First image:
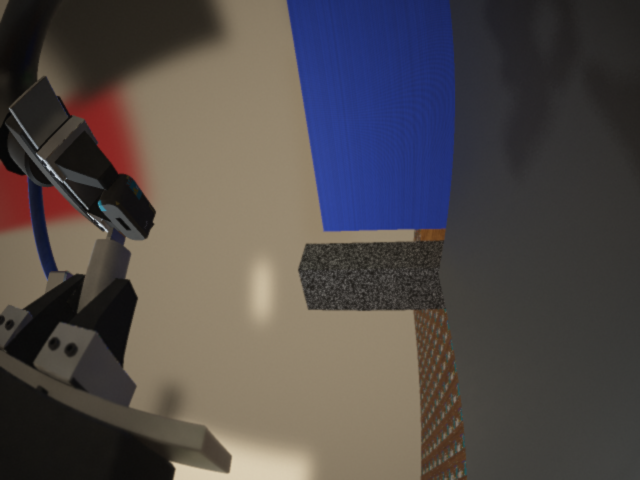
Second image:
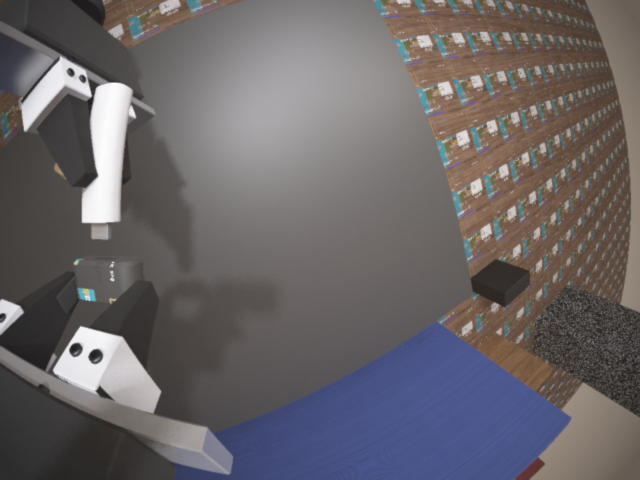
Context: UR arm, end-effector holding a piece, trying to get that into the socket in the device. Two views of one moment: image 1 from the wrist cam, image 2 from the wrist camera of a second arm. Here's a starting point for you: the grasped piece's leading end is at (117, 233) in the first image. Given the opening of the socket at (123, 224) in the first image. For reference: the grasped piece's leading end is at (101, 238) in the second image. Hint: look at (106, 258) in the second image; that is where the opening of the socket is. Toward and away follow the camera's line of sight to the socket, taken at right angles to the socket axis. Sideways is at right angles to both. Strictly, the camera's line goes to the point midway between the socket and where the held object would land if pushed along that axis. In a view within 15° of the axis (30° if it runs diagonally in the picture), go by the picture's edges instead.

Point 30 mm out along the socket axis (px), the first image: (104, 284)
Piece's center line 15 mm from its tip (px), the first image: (108, 265)
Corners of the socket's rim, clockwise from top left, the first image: (115, 218), (120, 218), (131, 230), (126, 230)
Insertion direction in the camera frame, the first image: [0.00, -0.87, 0.49]
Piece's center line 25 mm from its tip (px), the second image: (102, 178)
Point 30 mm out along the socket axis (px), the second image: (103, 183)
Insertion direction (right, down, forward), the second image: [-0.01, 0.99, 0.12]
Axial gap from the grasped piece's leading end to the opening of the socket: 8 mm
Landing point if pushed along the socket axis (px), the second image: (103, 256)
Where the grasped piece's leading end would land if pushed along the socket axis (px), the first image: (123, 218)

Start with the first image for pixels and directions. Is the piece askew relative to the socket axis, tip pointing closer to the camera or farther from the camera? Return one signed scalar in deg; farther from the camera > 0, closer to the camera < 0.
-1

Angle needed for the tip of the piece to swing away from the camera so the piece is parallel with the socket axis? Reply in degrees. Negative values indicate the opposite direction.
1

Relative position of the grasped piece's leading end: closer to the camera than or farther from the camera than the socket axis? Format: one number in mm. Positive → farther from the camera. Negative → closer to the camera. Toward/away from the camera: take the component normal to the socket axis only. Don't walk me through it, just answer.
-6

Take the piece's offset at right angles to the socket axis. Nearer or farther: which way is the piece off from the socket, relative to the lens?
Nearer

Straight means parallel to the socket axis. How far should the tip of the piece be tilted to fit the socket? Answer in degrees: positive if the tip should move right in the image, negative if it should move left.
+2°

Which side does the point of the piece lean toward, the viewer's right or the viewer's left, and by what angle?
The viewer's left, 2°

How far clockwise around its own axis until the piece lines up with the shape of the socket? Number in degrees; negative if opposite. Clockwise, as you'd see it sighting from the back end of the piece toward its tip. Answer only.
0

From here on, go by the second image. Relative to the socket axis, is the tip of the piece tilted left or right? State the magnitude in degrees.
2 degrees left

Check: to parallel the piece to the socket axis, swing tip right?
Yes

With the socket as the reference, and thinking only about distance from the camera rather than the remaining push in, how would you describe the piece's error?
Further from the camera than the target

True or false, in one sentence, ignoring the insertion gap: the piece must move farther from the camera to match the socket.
False, it must not move farther from the camera.
